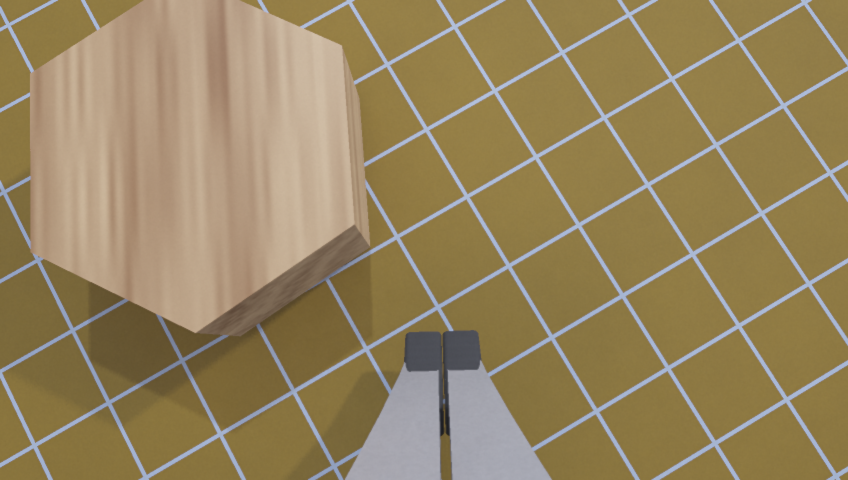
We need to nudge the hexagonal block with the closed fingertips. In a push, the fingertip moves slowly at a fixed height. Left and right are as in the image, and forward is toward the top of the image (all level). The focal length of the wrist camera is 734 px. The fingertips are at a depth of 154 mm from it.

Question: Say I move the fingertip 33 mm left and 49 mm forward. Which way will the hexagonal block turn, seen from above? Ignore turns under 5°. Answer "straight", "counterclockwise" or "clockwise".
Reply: counterclockwise

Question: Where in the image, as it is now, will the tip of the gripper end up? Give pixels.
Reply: [291, 120]

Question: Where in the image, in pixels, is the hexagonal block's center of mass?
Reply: [213, 166]
